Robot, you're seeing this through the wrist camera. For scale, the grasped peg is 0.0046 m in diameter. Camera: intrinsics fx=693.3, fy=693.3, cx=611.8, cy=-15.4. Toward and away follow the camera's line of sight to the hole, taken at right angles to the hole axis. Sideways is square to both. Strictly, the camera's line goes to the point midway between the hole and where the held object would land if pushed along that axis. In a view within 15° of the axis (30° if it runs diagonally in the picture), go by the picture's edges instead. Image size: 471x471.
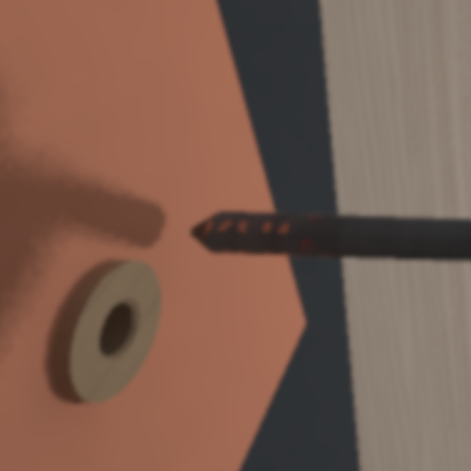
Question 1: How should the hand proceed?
Move the grasped peg 9 mm down in the image and 7 mm toward the camera. Then slide it straight in.
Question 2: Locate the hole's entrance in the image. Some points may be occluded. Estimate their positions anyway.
(120, 328)
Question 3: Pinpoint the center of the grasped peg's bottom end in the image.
(193, 231)
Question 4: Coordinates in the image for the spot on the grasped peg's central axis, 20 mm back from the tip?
(372, 236)
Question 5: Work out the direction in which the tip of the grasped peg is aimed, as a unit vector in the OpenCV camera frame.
[-1.00, -0.04, -0.01]
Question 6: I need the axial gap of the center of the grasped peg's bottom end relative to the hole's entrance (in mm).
1 mm
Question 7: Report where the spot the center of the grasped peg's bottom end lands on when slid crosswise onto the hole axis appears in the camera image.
(133, 328)
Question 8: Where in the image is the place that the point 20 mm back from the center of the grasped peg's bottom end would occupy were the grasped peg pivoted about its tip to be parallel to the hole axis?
(371, 231)
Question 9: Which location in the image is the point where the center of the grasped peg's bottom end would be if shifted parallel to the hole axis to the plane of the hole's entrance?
(181, 231)
